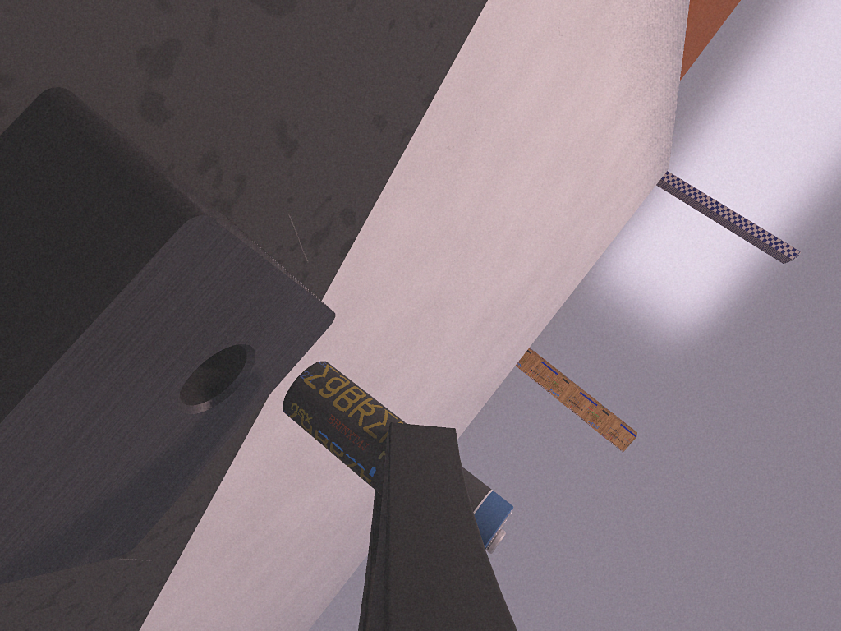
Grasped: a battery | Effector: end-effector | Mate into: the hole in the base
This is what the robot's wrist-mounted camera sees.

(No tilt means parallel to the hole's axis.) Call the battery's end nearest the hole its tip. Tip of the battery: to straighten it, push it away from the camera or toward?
Toward

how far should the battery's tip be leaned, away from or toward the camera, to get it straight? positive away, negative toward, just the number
-3°

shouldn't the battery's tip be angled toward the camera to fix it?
yes

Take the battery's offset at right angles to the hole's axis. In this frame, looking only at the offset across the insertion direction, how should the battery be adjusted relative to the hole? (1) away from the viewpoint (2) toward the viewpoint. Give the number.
2

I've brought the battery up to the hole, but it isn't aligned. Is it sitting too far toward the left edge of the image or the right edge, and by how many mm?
The right edge, 11.7 mm

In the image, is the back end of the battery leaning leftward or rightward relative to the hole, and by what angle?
Rightward, 4°
